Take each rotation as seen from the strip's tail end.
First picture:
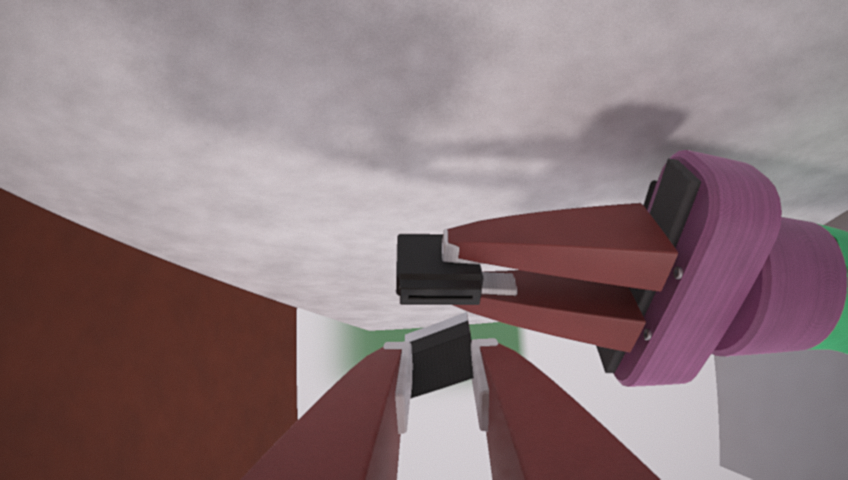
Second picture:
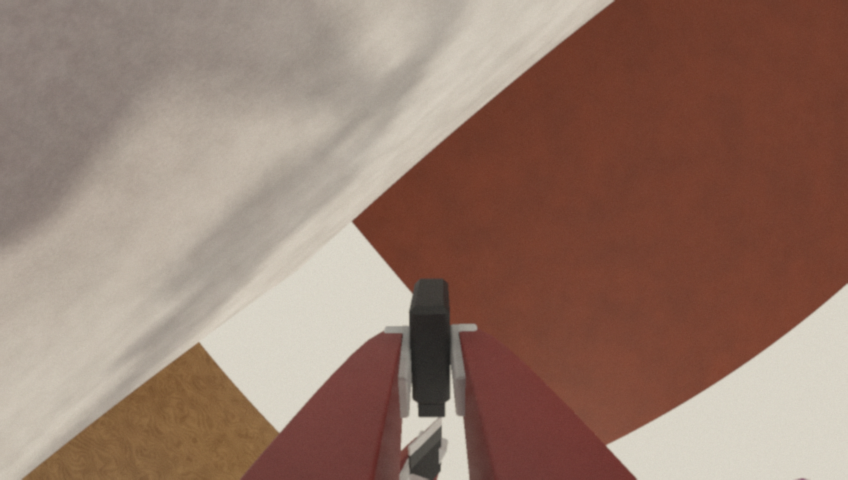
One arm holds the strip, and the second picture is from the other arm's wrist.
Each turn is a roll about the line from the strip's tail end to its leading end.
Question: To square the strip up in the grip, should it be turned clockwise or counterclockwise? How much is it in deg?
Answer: Clockwise, 23°
